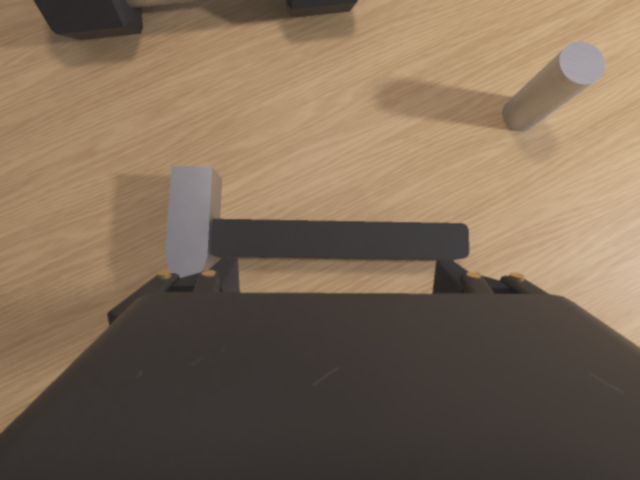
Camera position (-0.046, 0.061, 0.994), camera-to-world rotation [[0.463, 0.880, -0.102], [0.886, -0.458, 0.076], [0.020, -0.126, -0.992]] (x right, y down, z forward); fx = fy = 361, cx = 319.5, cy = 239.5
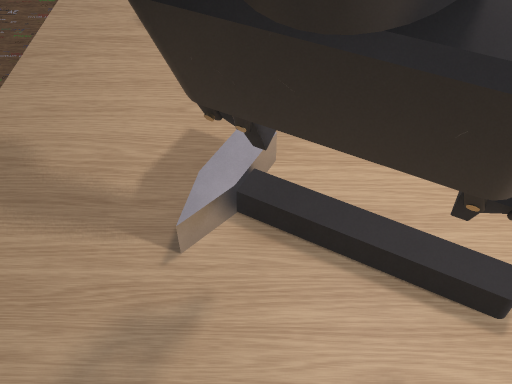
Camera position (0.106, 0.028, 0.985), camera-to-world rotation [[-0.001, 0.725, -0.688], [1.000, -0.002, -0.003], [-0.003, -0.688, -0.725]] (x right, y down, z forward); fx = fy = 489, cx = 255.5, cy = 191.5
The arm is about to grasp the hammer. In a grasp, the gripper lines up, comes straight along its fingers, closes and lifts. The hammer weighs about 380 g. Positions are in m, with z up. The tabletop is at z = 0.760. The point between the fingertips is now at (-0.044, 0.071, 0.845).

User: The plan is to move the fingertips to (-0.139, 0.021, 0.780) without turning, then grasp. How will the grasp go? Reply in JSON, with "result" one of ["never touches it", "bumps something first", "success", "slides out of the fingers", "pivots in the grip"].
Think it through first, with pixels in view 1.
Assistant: Open fingertips: (117, 180) and (249, 181)
Their height above the table: 0.020 m
Way in: clear.
The fingers overlap it by 0.009 m from their tips.
Width at the pads: 0.024 m
Once gripped, the pads press on it head-on.
Weight: about 380 g
Center of mass: (209, 233)
The pads can hold that.
Answer: {"result": "success"}
